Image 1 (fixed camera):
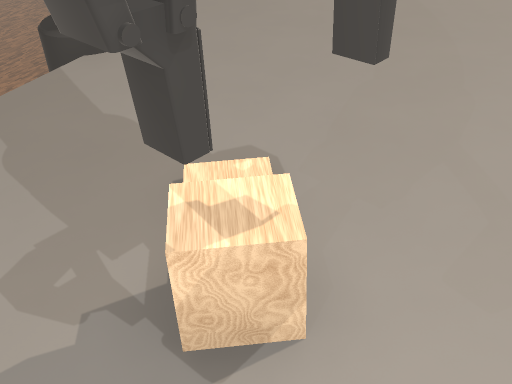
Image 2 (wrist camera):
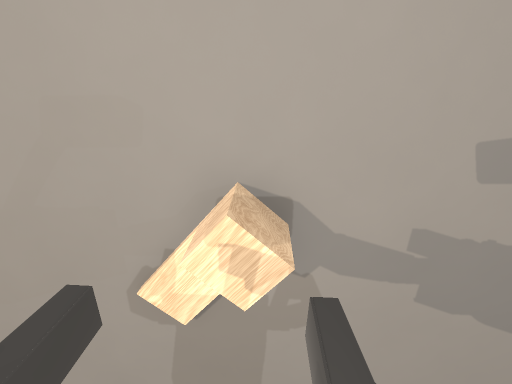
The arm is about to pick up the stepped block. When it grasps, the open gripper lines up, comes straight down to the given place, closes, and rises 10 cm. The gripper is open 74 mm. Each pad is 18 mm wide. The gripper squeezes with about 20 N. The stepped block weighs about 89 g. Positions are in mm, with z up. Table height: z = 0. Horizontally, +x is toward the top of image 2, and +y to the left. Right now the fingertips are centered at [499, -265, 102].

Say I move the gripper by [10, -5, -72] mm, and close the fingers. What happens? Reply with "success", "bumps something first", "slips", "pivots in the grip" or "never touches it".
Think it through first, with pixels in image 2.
Open fingertips: [176, 199] and [300, 203]
Their height above the table: 30 mm
Way in: clear.
The fingers overlap it by 22 mm from their tips.
They meet a corner or a slope.
That's too steep for friction to hold.
Answer: slips

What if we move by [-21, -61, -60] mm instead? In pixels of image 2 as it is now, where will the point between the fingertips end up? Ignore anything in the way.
[331, 260]

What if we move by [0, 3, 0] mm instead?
[193, 311]
